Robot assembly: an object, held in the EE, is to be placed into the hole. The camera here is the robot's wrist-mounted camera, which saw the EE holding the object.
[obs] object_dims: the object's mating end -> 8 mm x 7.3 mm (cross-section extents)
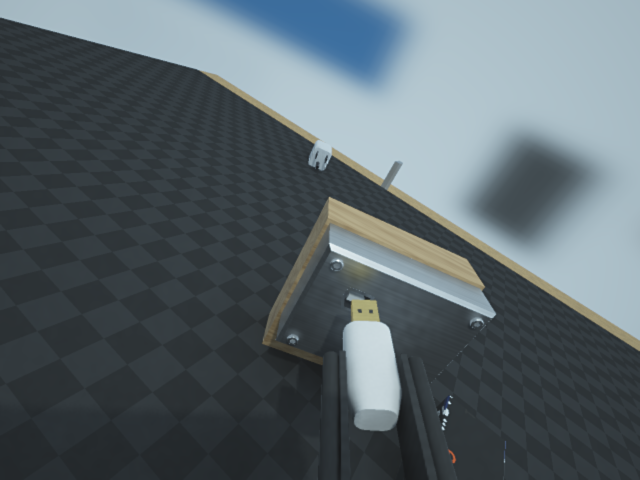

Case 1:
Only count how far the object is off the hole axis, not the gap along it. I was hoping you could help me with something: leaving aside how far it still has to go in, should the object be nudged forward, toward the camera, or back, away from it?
back
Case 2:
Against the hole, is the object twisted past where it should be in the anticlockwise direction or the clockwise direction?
anticlockwise
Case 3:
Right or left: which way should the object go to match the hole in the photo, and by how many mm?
Left, 2.3 mm
